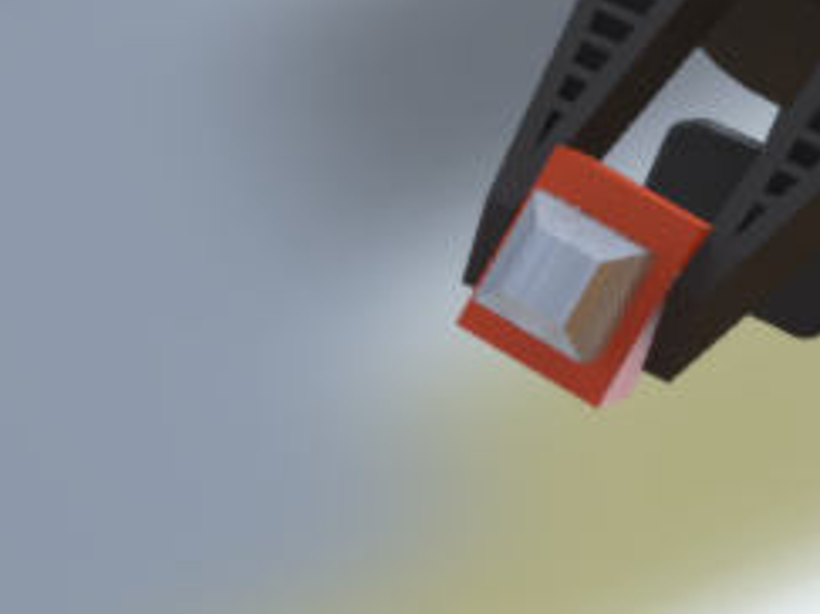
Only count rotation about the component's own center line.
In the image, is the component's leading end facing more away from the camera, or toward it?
toward

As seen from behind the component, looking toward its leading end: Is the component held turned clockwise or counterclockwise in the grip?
counterclockwise

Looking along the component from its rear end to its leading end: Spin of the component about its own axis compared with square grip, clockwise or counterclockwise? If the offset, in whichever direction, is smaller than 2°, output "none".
counterclockwise
